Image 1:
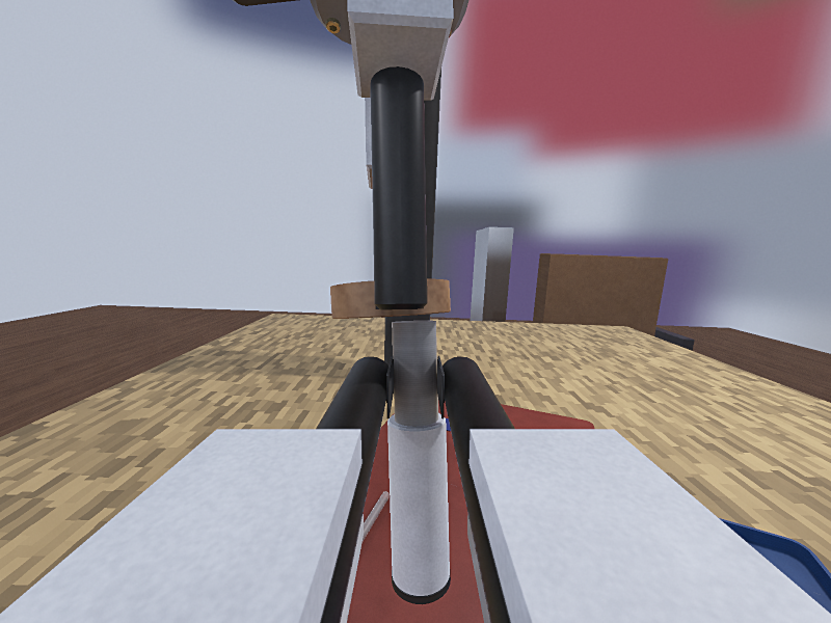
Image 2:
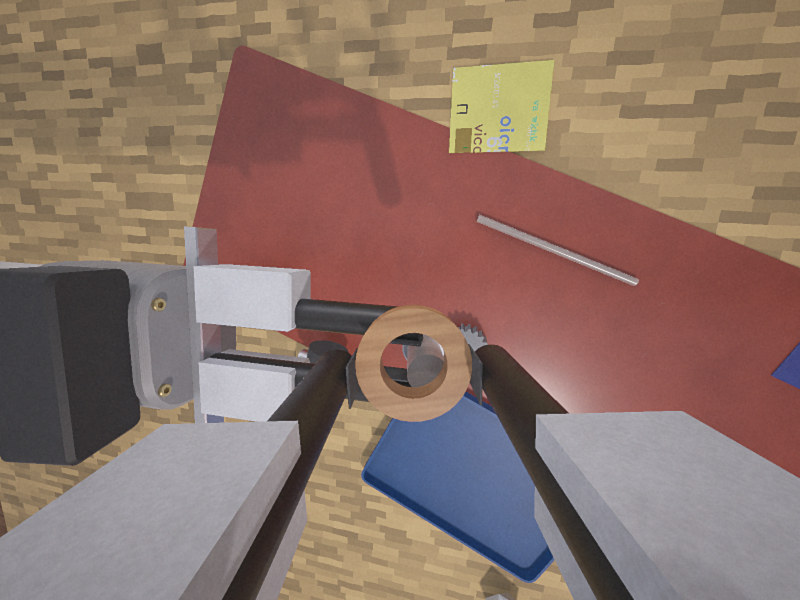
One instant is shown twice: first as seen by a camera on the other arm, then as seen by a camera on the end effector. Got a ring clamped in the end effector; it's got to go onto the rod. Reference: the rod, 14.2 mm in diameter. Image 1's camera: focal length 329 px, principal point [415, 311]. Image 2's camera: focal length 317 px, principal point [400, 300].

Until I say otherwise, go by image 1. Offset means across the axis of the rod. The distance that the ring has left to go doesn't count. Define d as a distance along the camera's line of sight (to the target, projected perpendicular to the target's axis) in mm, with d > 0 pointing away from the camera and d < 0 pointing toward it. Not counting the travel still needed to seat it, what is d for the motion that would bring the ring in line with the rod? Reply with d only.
5

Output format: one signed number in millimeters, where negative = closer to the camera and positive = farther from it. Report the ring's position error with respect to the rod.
-5

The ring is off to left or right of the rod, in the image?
Left

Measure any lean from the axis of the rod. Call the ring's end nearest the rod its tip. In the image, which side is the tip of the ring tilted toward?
Right

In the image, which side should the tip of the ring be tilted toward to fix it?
Left
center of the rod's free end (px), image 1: [413, 321]
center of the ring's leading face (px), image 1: [392, 315]
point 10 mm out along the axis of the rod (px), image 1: [413, 290]
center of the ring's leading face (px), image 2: [413, 357]
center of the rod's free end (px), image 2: [427, 374]
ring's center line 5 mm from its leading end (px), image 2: [413, 361]
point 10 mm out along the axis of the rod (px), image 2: [429, 386]
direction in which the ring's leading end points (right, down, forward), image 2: [0.02, -0.11, 0.99]
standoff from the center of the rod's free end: 2 mm
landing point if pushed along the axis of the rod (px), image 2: [412, 355]
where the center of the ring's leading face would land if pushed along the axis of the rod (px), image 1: [392, 323]
